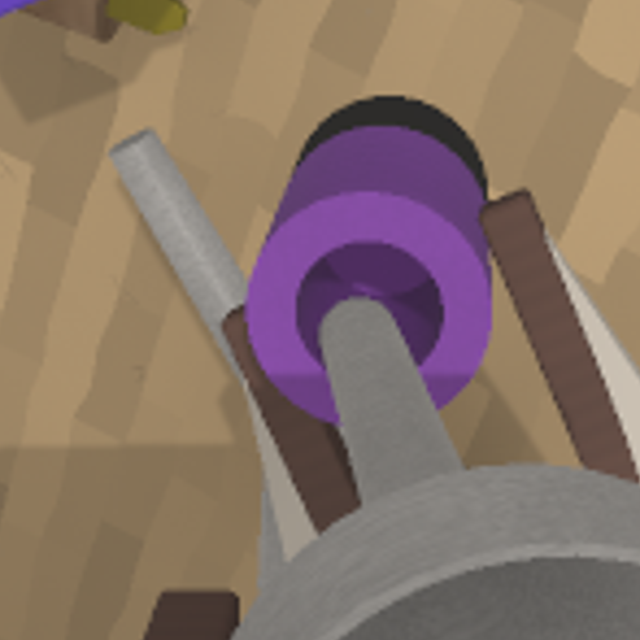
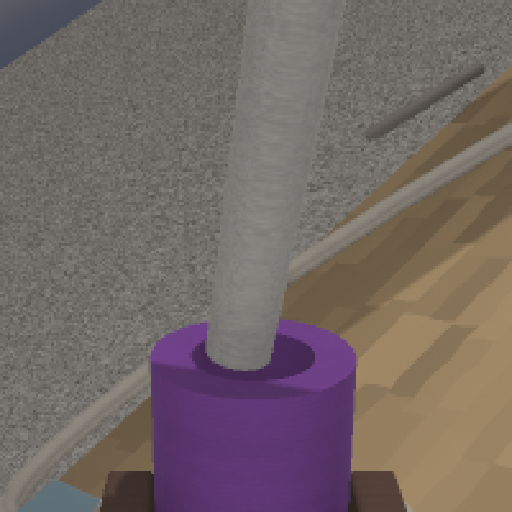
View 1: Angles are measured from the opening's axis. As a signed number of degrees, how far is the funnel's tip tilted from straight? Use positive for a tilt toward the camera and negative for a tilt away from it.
+4°
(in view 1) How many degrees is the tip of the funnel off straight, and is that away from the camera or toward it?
4°, toward the camera
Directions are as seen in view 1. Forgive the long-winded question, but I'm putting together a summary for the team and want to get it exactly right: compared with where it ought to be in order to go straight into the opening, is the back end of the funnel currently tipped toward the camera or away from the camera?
Away
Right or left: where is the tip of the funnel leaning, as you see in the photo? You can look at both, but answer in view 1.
left
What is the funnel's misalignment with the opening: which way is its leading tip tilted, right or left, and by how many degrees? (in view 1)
Left, 11 degrees
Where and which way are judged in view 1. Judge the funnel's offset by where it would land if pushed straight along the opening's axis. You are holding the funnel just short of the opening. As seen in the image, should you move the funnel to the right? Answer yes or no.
Yes
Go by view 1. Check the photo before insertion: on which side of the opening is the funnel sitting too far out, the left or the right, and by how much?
The left, 0.7 mm
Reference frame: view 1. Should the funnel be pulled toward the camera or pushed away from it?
pulled
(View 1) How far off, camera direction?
1.8 mm too far from the camera.
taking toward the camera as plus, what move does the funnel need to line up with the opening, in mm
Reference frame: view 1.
+1.8 mm
